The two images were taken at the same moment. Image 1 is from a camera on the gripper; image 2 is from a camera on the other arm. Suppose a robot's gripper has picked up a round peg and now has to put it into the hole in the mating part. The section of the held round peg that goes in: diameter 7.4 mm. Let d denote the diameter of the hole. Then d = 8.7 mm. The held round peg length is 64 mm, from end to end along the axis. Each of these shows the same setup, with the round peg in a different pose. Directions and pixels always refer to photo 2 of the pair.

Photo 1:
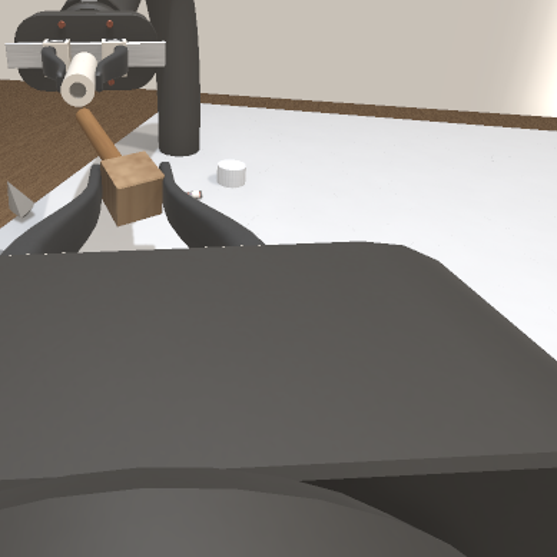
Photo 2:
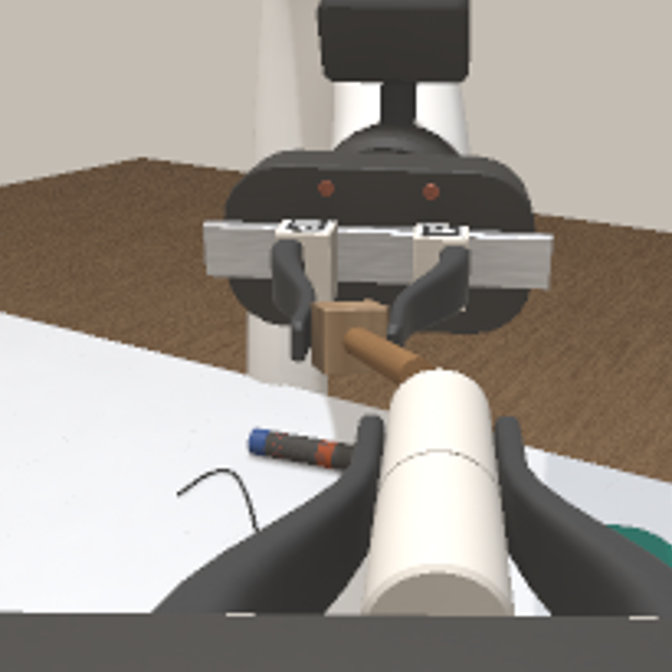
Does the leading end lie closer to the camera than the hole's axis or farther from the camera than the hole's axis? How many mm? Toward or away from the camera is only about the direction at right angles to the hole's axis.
4 mm farther

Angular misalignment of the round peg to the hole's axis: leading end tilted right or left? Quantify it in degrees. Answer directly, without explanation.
19.5° right
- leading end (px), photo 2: (417, 376)
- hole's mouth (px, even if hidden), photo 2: (439, 416)

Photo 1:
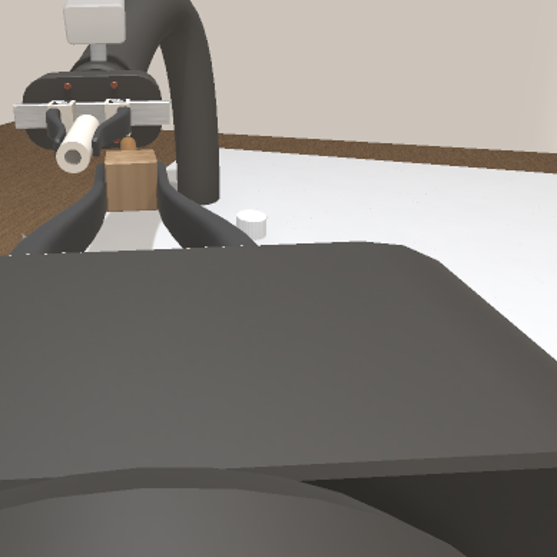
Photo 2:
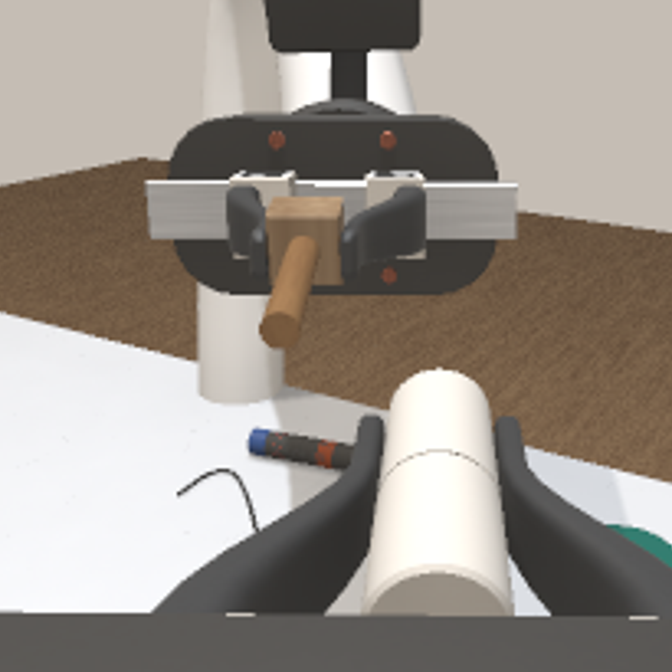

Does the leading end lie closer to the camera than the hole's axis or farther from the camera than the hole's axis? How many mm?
3 mm closer

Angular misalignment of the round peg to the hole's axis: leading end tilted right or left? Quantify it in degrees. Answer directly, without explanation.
3.6° right
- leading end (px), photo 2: (279, 331)
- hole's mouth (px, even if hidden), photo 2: (439, 416)

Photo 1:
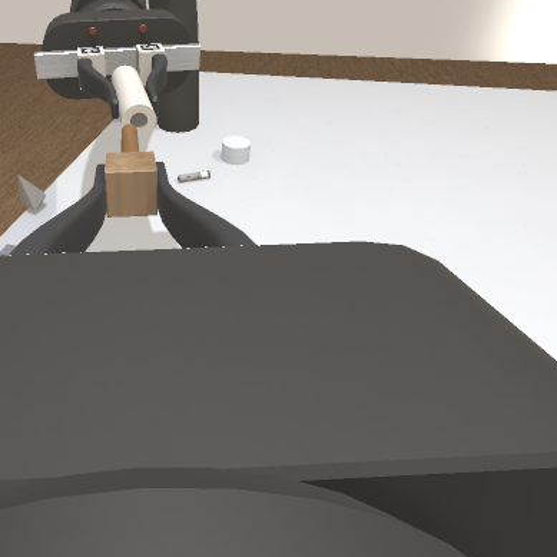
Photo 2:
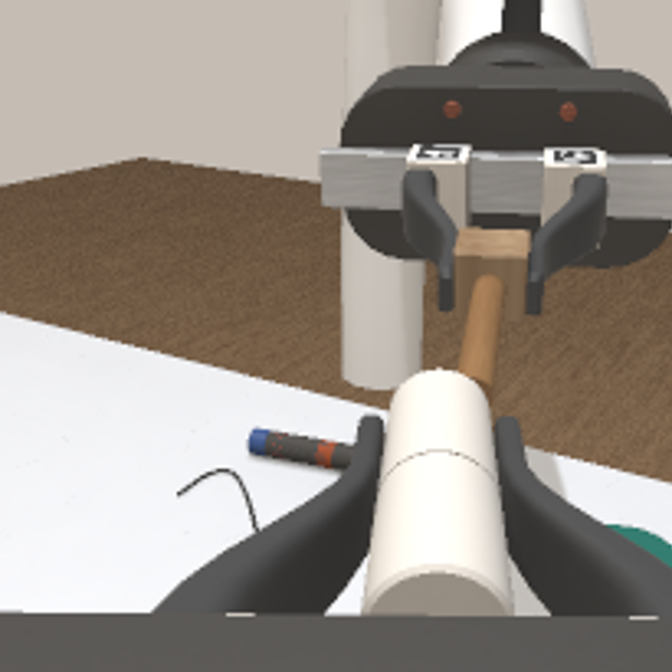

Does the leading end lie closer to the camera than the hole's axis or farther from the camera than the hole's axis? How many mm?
0 mm

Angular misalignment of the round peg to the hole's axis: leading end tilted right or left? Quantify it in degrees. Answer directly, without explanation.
6.6° left
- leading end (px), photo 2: (472, 395)
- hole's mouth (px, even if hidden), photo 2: (439, 416)

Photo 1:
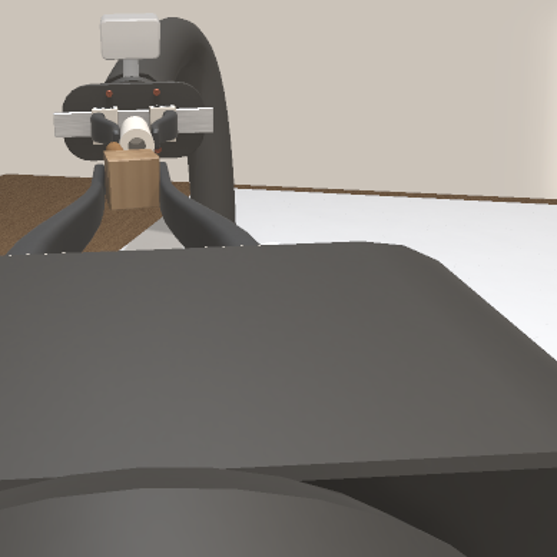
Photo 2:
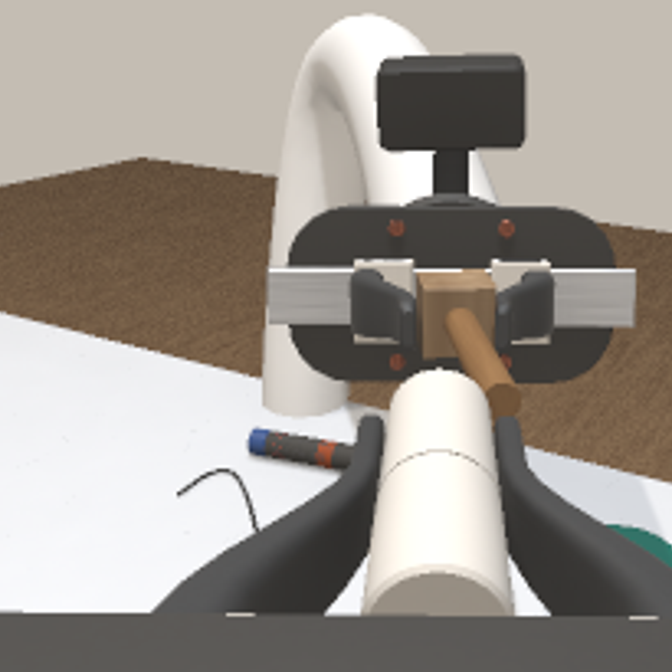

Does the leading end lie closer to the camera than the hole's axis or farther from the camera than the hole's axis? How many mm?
1 mm farther

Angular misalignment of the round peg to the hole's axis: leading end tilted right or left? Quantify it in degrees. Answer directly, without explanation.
7.8° right
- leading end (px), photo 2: (501, 402)
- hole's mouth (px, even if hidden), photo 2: (439, 416)

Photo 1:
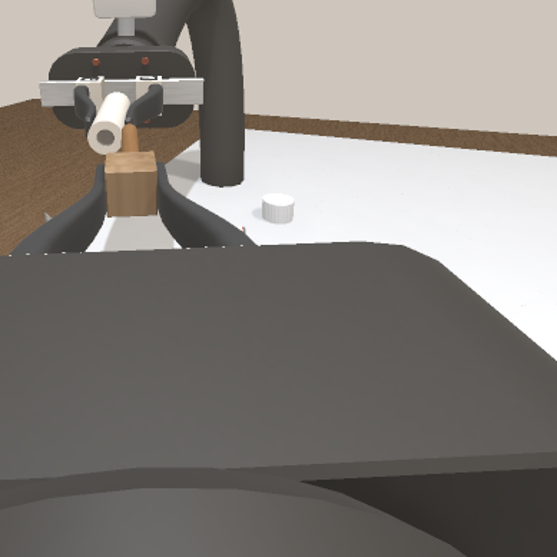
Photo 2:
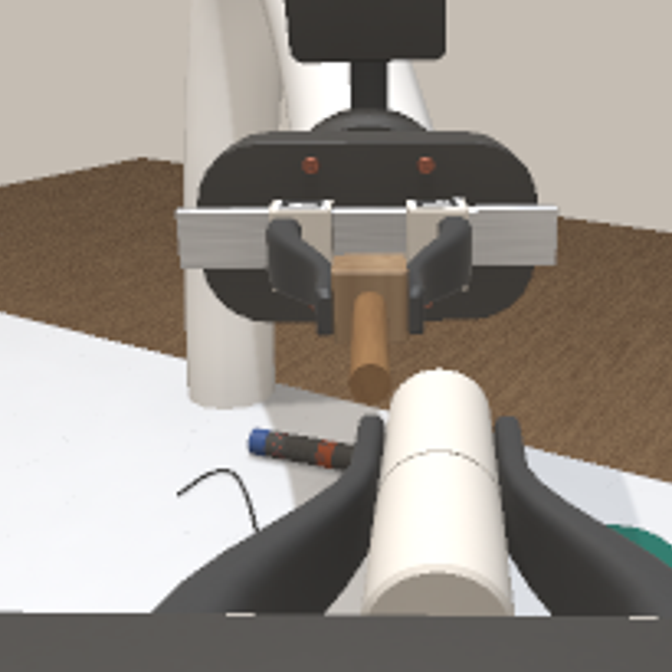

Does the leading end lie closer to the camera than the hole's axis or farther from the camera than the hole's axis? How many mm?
3 mm closer

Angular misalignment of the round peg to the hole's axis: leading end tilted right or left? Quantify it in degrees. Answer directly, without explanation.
4.2° right
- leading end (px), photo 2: (370, 384)
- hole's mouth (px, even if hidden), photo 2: (439, 416)
